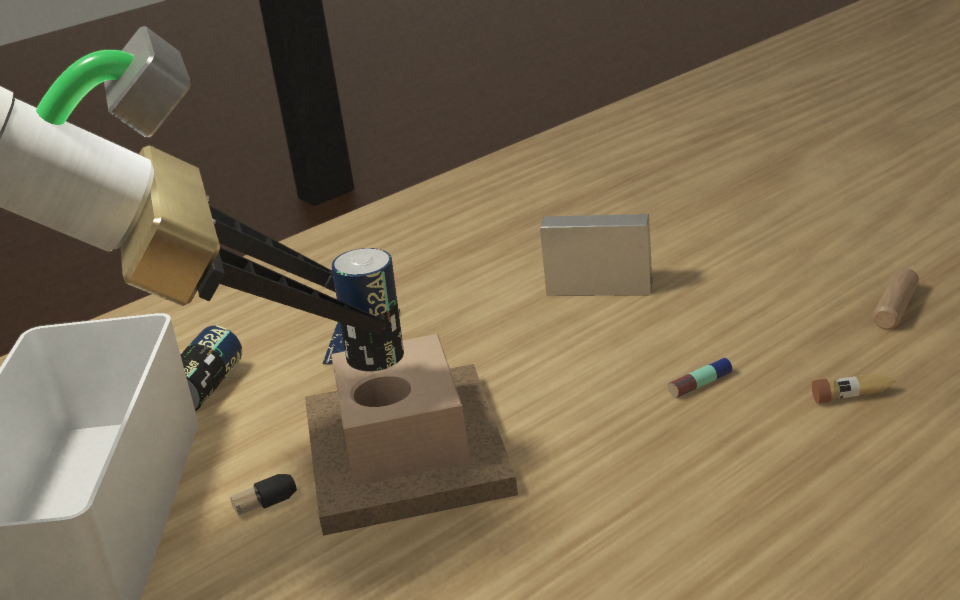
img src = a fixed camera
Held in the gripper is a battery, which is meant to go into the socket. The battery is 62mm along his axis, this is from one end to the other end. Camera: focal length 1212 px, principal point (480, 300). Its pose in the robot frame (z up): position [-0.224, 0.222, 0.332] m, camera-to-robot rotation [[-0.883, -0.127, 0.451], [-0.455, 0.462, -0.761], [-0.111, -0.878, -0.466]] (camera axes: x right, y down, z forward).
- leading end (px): (375, 356)
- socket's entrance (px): (381, 389)
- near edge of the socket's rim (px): (384, 404)
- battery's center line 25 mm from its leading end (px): (369, 318)
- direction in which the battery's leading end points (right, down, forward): [0.08, 0.87, 0.49]
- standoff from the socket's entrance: 20.6 mm
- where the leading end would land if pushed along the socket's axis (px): (380, 386)

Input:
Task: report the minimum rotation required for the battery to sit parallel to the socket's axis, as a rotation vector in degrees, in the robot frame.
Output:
[1, 2, 0]

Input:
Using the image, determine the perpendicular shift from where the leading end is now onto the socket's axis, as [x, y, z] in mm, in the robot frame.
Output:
[-2.1, 2.1, 0.0]

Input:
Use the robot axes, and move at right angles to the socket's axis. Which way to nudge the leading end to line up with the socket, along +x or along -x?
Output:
-x

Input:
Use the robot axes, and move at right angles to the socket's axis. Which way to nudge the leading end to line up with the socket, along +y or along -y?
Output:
+y

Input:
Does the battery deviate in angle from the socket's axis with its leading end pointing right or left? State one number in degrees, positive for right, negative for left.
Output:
-1.6

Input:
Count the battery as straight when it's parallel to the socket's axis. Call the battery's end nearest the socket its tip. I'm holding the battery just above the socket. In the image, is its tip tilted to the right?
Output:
No

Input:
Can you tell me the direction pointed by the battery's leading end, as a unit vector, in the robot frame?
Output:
[0.04, -0.01, -1.00]

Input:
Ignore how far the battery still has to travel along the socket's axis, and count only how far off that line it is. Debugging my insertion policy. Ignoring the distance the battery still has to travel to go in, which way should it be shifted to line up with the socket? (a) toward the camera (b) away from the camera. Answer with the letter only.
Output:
a

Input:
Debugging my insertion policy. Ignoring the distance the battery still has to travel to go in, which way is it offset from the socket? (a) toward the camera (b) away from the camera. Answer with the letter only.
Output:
b

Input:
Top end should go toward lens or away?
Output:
away

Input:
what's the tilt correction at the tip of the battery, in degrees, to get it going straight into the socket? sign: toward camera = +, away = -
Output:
+1.8°
